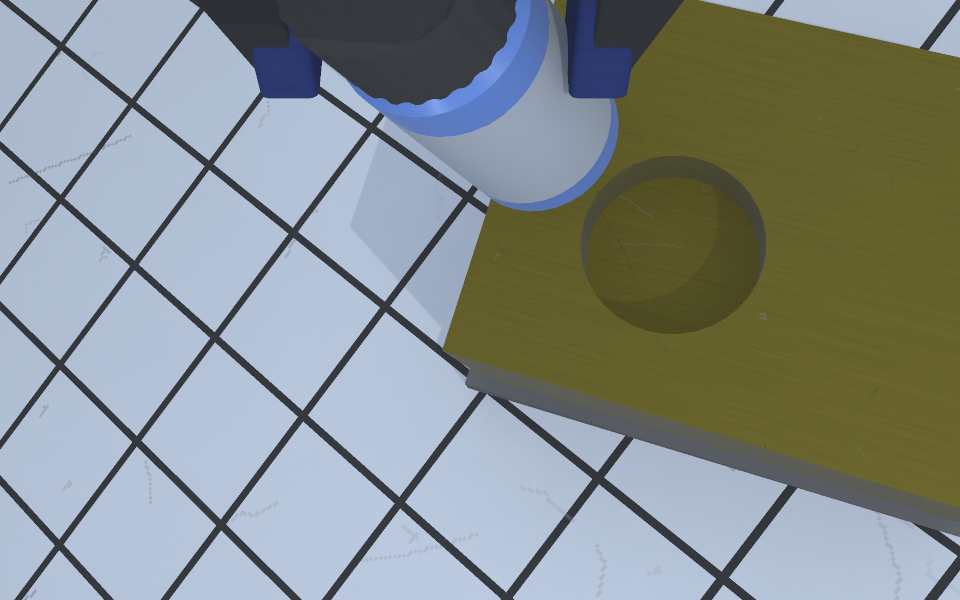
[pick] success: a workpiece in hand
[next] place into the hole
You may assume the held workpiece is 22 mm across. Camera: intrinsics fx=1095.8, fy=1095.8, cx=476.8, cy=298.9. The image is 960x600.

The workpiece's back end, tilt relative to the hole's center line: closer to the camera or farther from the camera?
Farther

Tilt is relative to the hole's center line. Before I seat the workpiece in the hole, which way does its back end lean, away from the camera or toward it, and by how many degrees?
Away from the camera, by 2.4 degrees.

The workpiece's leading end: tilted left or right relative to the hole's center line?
Right

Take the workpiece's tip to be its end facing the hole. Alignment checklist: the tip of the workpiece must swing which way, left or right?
left

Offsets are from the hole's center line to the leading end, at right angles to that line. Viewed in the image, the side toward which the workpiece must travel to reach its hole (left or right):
Right

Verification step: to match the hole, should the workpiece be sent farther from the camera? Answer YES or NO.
NO
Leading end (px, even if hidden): (543, 137)
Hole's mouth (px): (672, 243)
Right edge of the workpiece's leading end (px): (605, 118)
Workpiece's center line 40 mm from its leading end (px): (428, 14)
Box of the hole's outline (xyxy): [581, 156, 765, 333]
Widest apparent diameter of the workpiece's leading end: 132 px
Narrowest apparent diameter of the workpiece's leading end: 118 px
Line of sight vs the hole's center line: 13.0°

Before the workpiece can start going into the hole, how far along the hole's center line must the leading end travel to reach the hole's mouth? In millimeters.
Hard to tell from nearly end-on: about 0 to 16 mm. A look from the side would settle it.
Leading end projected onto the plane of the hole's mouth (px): (549, 154)
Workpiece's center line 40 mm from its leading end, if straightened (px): (499, 10)
